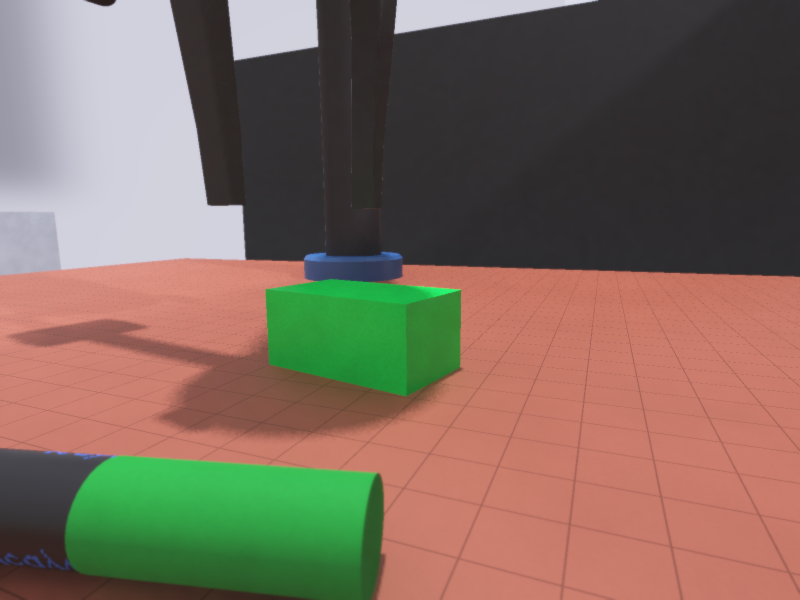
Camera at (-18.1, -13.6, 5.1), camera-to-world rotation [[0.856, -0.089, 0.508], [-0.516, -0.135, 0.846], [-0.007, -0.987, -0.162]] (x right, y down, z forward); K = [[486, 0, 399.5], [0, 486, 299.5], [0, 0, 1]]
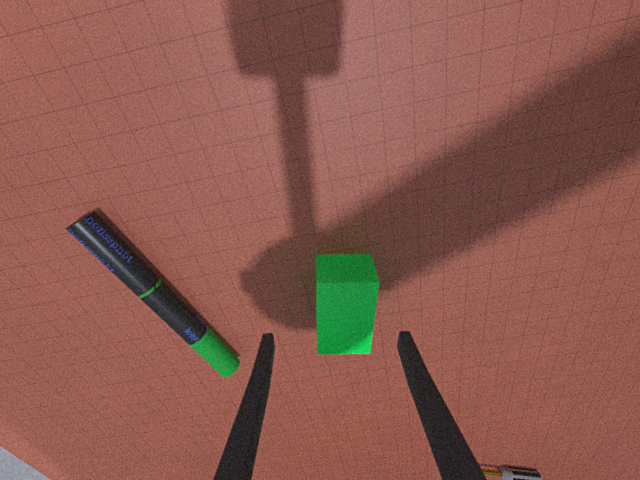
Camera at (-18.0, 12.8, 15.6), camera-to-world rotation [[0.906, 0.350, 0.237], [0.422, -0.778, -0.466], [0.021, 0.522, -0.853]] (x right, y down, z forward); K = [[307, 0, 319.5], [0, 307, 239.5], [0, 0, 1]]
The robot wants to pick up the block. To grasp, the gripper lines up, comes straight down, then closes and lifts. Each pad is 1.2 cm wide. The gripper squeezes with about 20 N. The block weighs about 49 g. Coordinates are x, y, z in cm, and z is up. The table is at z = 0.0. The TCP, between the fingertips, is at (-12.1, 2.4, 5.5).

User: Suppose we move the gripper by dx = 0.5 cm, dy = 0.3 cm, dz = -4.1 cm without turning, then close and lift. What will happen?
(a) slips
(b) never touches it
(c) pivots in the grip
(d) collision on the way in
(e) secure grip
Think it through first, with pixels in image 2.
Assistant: Open fingertips: (291, 286) and (391, 284)
Their height above the table: 1.5 cm
Way in: clear.
The fingers overlap it by 1.3 cm from their tips.
Width at the pads: 3.4 cm
Once gripped, the pads press on it head-on.
Weight: about 49 g
Center of mass: (343, 305), 1.7 cm horizontally from the middle of where it's gripped
The pads can hold that.
Answer: e
